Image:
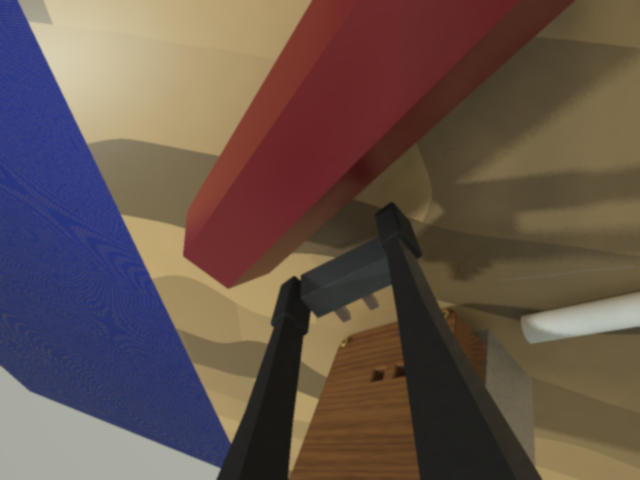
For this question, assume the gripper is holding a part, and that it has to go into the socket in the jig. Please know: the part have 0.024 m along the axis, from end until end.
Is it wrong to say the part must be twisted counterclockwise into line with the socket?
Yes
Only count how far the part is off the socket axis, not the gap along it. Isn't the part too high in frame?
Yes
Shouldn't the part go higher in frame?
No
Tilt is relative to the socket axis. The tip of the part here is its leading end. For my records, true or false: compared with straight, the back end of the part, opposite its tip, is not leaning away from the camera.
True
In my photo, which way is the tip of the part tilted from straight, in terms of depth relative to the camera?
Away from the camera
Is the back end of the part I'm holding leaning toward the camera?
Yes.
